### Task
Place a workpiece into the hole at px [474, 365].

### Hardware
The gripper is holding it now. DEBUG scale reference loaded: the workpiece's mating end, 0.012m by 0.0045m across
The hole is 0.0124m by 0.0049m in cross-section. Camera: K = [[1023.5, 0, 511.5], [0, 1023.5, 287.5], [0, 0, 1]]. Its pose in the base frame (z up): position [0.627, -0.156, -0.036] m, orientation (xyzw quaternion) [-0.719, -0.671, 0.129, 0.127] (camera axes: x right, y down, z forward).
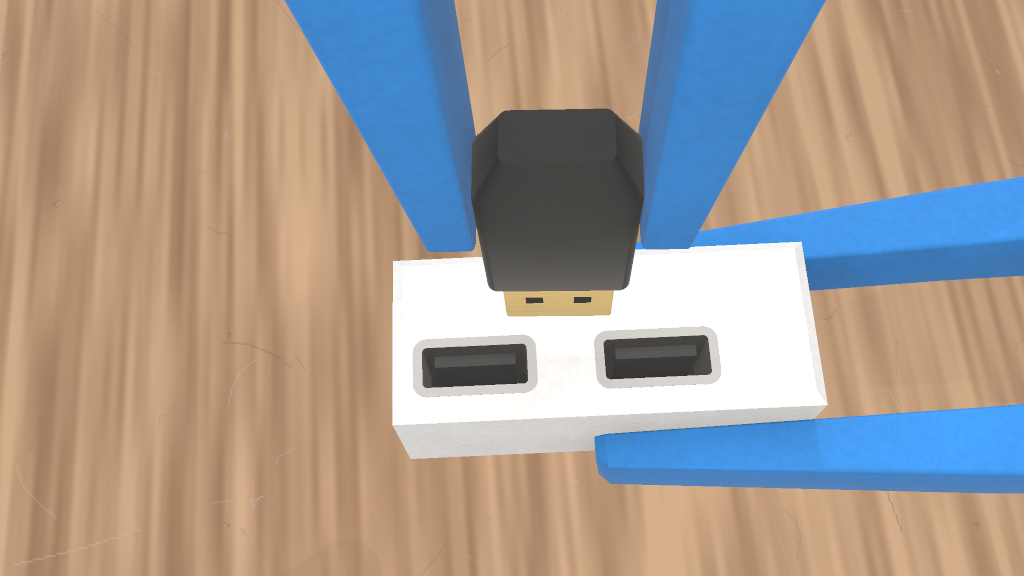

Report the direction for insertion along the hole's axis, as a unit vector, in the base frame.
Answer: [0.01, 0.01, -1.00]
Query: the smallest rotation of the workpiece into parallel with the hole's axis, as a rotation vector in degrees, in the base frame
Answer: [-1, -1, 0]
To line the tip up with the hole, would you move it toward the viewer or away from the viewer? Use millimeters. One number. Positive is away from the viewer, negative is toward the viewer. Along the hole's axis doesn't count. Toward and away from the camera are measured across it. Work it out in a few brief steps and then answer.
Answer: Tip at (558, 298), hole at (474, 365)
Gap along the axis ≈ 4.4 mm
Pushed straight in, it lands at (557, 311)
Its miss has a component of 49.5 px away from the viewer
Scale that way ≈ 7.97 px/mm
Offset = 49.5 / 7.97 = 6.2 mm
Final answer: -6.2
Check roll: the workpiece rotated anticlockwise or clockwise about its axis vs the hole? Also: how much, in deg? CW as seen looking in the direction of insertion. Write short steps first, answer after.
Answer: Across its tip, its midline runs from (506, 298) to (610, 297)
Matched to the hole, that would run from (506, 301) to (610, 295)
So it's rolled about 3° clockwise
Final answer: Clockwise, 3 degrees
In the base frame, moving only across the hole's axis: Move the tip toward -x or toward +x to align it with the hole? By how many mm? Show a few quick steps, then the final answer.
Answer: Move to the right ≈ -10.2 mm, along [0.02, 1.00, 0.01]
Move away from the viewer ≈ -6.2 mm, along [-1.00, 0.02, -0.01]
x: -10.2 × 0.02 + -6.2 × -1.0 = 6.0 mm
Final answer: +x, 6.0 mm
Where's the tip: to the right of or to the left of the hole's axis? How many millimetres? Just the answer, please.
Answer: Right, 10.2 mm
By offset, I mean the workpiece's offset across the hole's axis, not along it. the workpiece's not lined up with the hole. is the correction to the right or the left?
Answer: to the left
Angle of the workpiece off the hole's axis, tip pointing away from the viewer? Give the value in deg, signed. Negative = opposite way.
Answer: +1
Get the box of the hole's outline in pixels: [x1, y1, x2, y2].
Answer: [422, 343, 528, 388]
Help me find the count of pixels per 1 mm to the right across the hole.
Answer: 8.5
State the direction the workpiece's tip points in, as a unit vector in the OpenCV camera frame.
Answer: [0.05, 0.35, 0.94]
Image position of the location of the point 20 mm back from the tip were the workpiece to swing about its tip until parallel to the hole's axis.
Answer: (562, 225)
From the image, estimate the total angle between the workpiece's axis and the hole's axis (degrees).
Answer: 2 degrees
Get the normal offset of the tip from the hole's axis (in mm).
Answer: 11.9 mm
